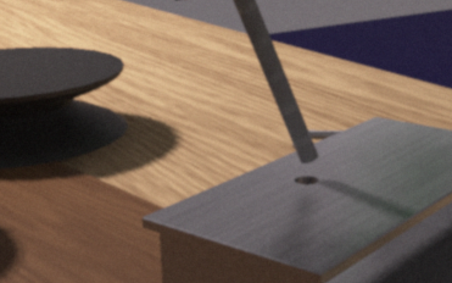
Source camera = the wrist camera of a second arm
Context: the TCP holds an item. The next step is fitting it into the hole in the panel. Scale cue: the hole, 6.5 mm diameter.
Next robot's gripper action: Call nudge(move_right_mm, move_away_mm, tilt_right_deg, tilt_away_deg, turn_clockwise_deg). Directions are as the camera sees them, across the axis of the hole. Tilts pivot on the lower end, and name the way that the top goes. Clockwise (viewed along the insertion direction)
nudge(-0.6, -1.2, 21, 8, 0)
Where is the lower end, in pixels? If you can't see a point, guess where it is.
[309, 158]
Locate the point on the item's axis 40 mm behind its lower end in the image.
[251, 17]
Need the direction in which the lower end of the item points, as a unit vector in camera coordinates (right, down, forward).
[0.39, 0.83, 0.41]
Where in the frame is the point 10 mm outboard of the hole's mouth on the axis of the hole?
[307, 143]
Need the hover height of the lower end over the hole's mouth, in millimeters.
5.5 mm
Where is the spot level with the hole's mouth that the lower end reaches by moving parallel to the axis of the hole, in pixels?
[309, 178]
